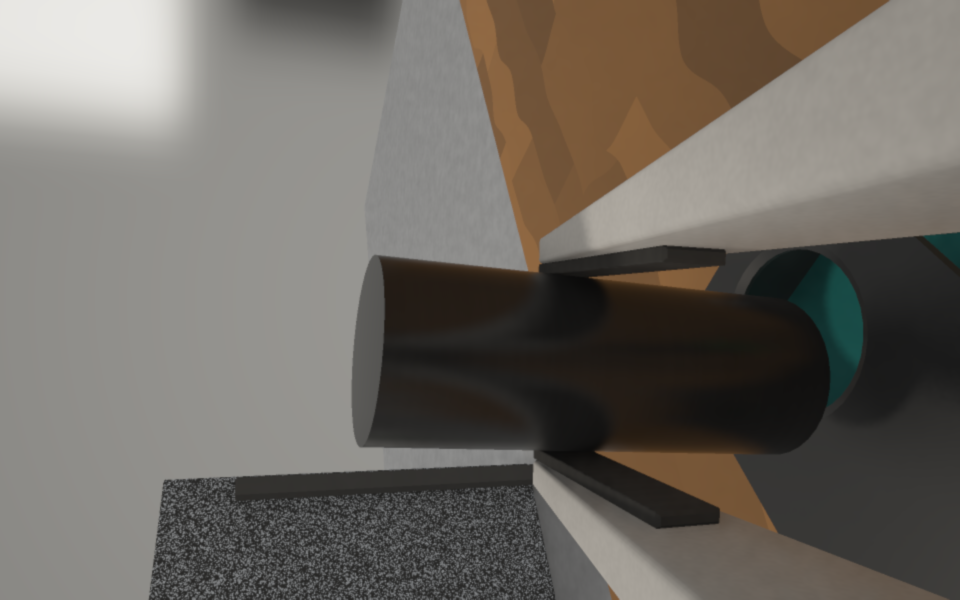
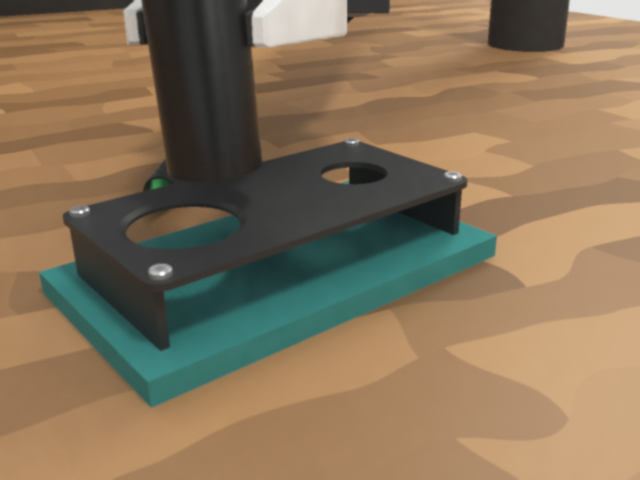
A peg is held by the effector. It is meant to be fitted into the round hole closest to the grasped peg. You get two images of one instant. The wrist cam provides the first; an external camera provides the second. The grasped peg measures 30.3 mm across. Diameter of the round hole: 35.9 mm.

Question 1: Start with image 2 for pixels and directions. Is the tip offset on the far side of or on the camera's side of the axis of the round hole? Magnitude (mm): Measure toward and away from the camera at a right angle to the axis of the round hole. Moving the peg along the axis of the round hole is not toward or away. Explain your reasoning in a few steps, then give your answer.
Image 2: tip at [215, 166], round hole at [183, 221]
Image 1: tip at [767, 375], round hole at [788, 331]
Let g be the gap along the axis, d the offset away from image 2's camera, and s the offset to the right in image 2
s ≈ 11.5 mm
In image 2 it looks 16.7 mm out along the axis: 0.92 g + 0.39 d - 0.01 s = 16.7
In image 1 it looks 3.7 mm out along the axis: 0.74 g - 0.65 d - 0.2 s = 3.7
Solving: g = 15.0 mm, d = 7.8 mm
Answer: far side, 7.8 mm

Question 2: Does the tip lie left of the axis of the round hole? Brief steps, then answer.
Tip at [215, 166], round hole at [183, 221]
Gap along the axis ≈ 15.0 mm
Pushed straight in, it lands at [218, 209]
Its miss has a component of 36.2 px right
Scale that way ≈ 3.15 px/mm
Offset = 36.2 / 3.15 = 11.5 mm
Answer: no

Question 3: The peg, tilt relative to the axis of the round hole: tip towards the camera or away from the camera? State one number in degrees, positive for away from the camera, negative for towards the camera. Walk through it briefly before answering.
Tip at [215, 166]
30 mm back along its center line: [203, 71]
If it were straight, that would be at [208, 71]
The difference has a component of 0.5 px away from the camera
At about 0.67 px/mm, that's 0.5 / 0.67 = 0.7 mm
Its rear end leans asin(0.7 / 30) = 1° that way, so its tip points towards the camera
Answer: -1

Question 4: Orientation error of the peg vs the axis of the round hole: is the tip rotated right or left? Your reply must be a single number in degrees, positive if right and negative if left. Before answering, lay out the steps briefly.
Tip at [215, 166]
30 mm back along its center line: [203, 71]
If it were straight, that would be at [208, 71]
The difference has a component of 4.8 px left
At about 3.35 px/mm, that's 4.8 / 3.35 = 1.4 mm
Its rear end leans asin(1.4 / 30) = 3° that way, so its tip points right
Answer: +3

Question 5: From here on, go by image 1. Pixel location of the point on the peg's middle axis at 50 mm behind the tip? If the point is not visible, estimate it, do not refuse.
[529, 360]

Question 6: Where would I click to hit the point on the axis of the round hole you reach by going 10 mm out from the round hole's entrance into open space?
[750, 330]

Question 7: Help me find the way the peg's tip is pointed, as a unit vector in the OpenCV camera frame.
[0.95, 0.09, 0.31]

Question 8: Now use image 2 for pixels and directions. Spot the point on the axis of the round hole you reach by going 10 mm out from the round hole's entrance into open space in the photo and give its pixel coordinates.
[180, 192]

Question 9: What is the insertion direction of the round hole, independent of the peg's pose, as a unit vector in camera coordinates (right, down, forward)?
[0.01, 0.91, 0.42]

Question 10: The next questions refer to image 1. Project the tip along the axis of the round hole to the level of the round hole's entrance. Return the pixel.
[828, 375]
